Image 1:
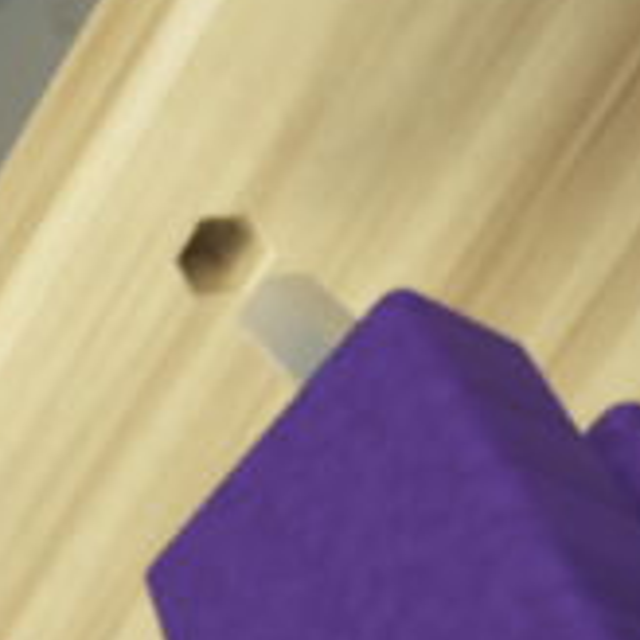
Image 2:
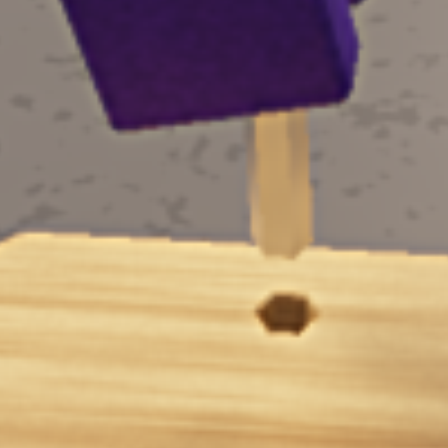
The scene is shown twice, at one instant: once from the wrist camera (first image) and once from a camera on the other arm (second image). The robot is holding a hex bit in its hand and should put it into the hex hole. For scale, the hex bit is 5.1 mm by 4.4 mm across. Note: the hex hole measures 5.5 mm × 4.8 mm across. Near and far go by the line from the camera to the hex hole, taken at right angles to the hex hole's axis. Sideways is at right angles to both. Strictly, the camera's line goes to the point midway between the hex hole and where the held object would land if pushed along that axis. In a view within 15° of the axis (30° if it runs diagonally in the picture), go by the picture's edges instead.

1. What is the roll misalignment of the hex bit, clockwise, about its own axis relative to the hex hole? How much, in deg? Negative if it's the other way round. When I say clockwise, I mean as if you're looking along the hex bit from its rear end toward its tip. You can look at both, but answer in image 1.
0
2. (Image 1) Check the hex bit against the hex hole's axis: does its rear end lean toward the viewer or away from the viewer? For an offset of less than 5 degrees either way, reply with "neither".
neither
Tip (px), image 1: [279, 310]
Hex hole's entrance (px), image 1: [224, 256]
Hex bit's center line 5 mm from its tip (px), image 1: [317, 347]
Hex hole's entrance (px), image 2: [286, 312]
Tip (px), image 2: [282, 243]
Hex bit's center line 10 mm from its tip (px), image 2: [277, 149]
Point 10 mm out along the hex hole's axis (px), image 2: [282, 225]
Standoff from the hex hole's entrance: 8.0 mm
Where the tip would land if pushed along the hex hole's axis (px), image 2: [286, 312]
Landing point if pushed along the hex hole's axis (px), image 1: [223, 257]
